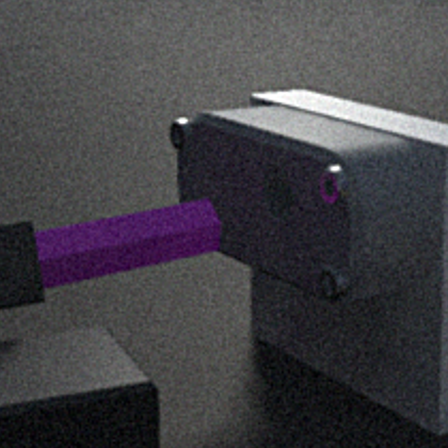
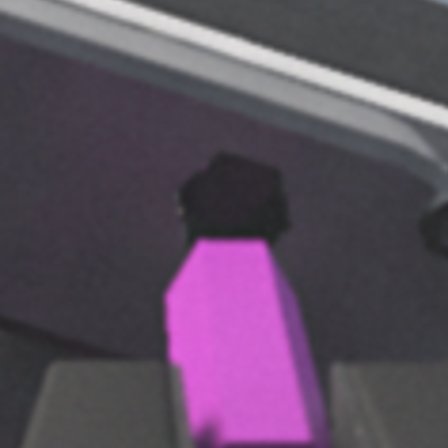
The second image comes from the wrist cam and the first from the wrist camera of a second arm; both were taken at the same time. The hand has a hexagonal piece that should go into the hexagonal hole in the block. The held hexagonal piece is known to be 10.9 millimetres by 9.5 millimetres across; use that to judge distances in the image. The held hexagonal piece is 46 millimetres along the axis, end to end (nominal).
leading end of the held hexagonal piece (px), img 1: (206, 226)
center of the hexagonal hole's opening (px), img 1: (277, 192)
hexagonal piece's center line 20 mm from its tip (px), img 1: (101, 247)
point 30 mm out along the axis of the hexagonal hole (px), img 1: (126, 214)
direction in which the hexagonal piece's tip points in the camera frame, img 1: [0.77, -0.16, 0.62]
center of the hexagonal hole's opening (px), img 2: (234, 210)
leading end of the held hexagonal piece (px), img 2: (230, 296)
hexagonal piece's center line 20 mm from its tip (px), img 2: (244, 376)
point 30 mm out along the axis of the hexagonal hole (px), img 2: (259, 296)
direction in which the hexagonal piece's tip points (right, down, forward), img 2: [-0.02, -0.05, 1.00]
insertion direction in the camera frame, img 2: [-0.03, -0.01, 1.00]
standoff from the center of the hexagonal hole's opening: 14.8 mm
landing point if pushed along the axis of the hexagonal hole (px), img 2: (220, 253)
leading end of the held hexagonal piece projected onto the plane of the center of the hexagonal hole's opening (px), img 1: (277, 214)

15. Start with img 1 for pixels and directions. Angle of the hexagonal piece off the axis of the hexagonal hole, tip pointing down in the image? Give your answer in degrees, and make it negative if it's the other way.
-2

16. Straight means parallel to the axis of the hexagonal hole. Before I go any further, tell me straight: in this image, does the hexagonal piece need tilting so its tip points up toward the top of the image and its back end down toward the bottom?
No

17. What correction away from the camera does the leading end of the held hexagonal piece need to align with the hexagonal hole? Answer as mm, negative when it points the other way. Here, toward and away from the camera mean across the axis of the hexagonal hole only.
-1.1

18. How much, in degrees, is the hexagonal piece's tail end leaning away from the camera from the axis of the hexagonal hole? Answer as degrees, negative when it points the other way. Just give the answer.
+1

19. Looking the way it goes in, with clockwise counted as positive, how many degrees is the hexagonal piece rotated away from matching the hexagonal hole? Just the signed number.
-18
